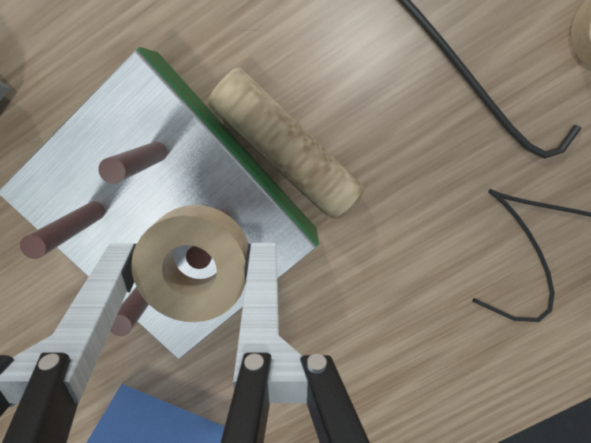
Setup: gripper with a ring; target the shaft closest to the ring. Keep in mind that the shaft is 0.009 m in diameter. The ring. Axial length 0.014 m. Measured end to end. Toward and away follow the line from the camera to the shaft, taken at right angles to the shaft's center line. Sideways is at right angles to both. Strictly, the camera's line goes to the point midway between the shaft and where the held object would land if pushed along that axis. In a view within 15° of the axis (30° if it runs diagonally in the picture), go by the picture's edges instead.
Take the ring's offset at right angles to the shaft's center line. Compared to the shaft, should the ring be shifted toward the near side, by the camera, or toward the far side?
Toward the far side, 0.7 mm.
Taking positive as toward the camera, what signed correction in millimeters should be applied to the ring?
-0.7 mm
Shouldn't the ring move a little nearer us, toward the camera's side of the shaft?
No
